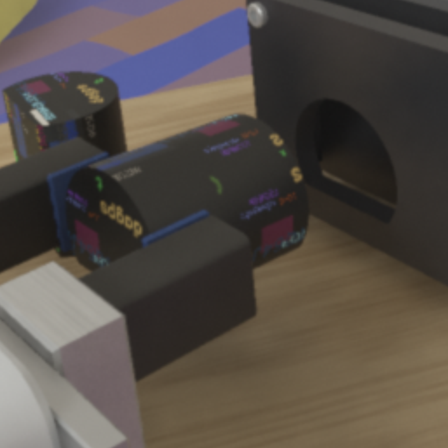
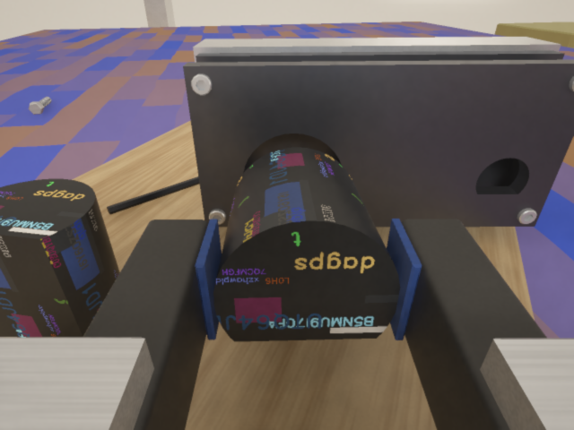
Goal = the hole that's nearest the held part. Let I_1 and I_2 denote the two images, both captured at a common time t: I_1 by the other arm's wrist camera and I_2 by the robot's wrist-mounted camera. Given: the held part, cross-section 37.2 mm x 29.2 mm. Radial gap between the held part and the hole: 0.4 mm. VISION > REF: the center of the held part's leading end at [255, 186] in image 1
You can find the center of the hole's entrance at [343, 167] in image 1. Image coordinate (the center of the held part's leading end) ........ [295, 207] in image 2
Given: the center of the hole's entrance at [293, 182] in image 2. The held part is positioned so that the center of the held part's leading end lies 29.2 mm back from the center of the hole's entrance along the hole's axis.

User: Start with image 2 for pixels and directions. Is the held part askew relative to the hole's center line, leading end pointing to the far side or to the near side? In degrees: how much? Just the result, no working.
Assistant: 4 degrees to the far side
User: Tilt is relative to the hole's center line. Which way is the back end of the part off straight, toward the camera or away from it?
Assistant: Toward the camera, by 4°.
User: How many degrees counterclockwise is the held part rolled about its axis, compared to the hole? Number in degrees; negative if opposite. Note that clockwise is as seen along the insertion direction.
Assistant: 0
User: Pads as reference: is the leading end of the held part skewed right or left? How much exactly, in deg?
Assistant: 2 degrees left
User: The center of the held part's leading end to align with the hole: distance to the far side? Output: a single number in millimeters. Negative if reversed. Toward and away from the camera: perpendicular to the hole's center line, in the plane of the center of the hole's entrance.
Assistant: 6.2
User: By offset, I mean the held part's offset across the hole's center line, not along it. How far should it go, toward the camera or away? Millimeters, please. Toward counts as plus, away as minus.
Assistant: -6.2 mm
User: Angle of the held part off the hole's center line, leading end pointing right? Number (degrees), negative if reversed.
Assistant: -2
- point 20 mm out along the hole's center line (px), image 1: [285, 195]
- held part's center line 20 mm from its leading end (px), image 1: [190, 214]
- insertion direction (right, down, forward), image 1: [0.79, -0.33, 0.52]
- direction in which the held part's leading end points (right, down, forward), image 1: [0.77, -0.28, 0.57]
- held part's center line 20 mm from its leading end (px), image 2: [299, 242]
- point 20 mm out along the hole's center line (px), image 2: [294, 209]
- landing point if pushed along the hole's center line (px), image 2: [293, 166]
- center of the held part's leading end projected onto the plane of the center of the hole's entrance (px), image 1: [342, 146]
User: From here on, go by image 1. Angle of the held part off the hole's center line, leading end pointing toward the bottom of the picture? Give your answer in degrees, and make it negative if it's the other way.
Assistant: 2
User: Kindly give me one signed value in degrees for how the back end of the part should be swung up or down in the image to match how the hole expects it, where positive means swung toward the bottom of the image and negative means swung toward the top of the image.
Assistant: +2°
